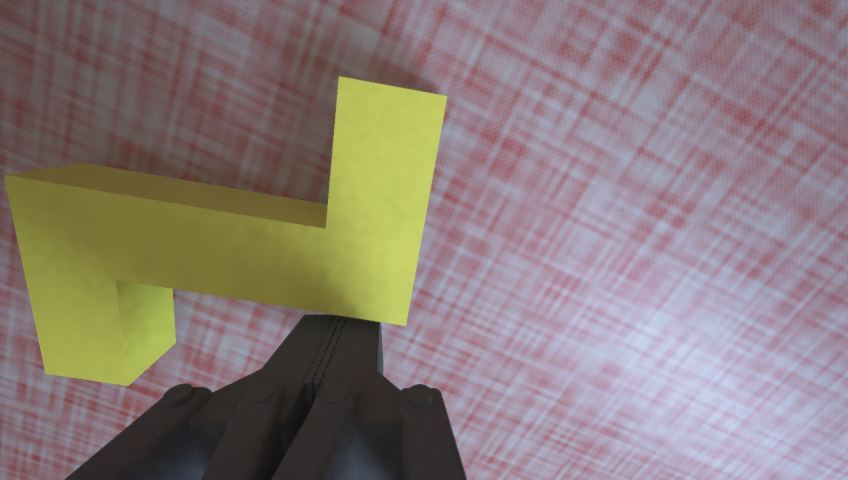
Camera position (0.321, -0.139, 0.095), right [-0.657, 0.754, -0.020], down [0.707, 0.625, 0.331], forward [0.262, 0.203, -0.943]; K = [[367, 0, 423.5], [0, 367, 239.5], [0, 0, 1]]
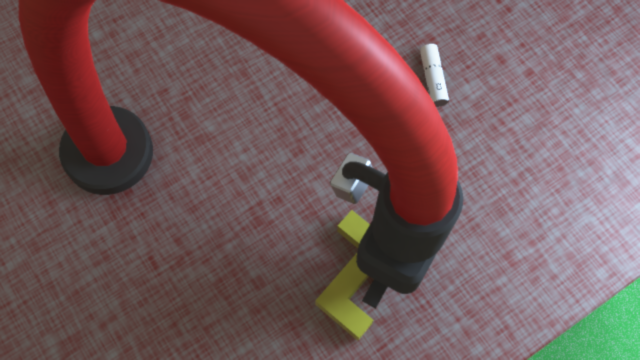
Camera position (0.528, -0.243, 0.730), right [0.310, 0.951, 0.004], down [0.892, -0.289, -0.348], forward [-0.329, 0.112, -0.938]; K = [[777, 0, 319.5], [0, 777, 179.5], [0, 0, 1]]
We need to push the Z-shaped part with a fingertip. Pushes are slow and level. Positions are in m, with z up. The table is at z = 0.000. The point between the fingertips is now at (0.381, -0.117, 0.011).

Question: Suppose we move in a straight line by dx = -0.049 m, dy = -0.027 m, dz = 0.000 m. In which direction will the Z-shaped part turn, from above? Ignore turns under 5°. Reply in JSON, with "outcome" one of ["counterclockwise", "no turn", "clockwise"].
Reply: {"outcome": "counterclockwise"}

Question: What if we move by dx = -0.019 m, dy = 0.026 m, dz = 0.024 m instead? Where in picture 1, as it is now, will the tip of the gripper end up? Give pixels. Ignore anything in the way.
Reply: (472, 424)
